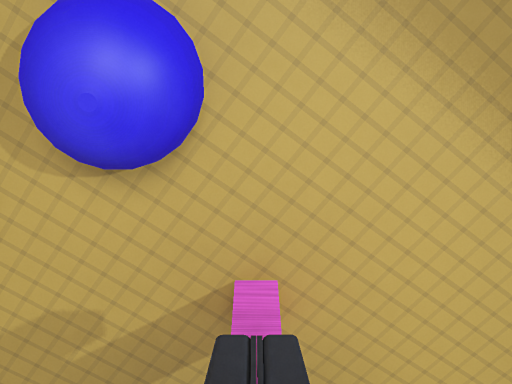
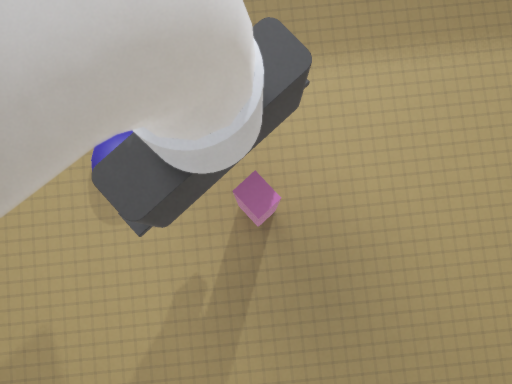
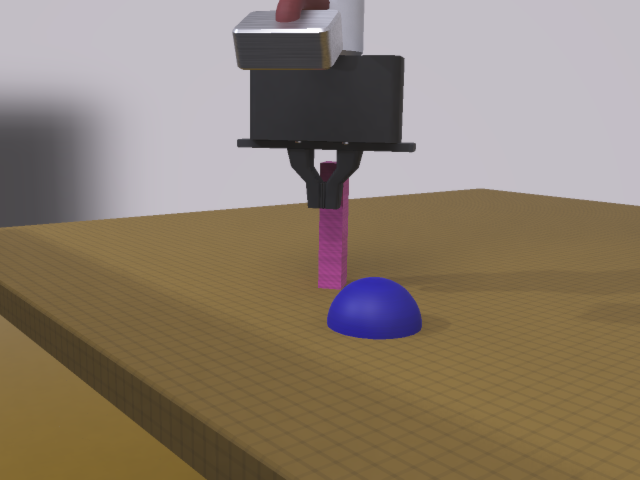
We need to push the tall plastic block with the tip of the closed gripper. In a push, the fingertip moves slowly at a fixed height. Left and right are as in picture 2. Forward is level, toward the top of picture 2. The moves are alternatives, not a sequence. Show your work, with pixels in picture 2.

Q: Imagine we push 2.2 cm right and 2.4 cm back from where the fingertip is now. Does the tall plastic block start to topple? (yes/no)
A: Center of mass: [256, 202]
Path: [221, 162] to [255, 198]
The push is 6.7 cm up, and the edge of the base is 1.1 cm past the center of mass.
Tipping takes table friction over about 0.2, and most tables have more.
Answer: yes

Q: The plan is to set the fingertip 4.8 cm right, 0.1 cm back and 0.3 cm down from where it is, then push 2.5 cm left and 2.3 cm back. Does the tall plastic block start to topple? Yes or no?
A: Center of mass: [256, 202]
Path: [294, 165] to [256, 200]
The push is 6.4 cm up, and the edge of the base is 0.9 cm past the center of mass.
Tipping takes table friction over about 0.1, and most tables have more.
Answer: Yes
